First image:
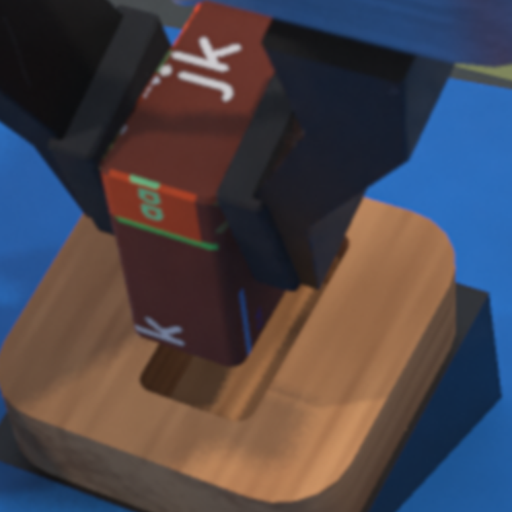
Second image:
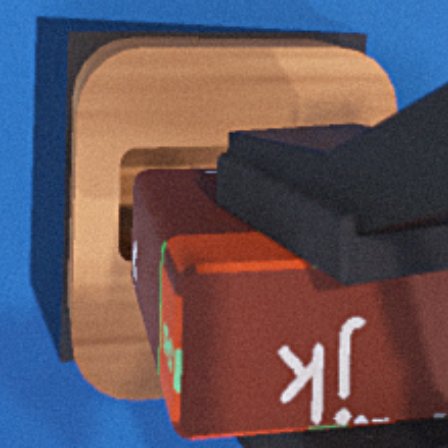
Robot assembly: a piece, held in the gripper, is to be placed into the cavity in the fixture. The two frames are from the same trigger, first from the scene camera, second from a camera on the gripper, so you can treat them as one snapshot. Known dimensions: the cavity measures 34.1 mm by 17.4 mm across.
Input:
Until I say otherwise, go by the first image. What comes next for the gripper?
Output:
It's lined up and straight, so guide it straight in.
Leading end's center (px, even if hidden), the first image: (240, 260)
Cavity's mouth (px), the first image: (244, 311)
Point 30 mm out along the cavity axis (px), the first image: (226, 184)
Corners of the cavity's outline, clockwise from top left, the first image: (242, 202), (355, 236), (246, 426), (133, 386)
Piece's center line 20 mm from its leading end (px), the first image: (227, 171)
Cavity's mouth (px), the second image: (230, 201)
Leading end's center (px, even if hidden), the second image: (250, 224)
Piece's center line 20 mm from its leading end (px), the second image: (292, 277)
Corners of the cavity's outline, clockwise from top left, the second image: (120, 147), (336, 143), (334, 253), (117, 263)
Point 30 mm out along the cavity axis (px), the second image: (285, 272)
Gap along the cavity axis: 12.8 mm
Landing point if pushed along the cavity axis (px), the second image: (230, 199)
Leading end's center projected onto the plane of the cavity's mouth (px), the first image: (247, 312)
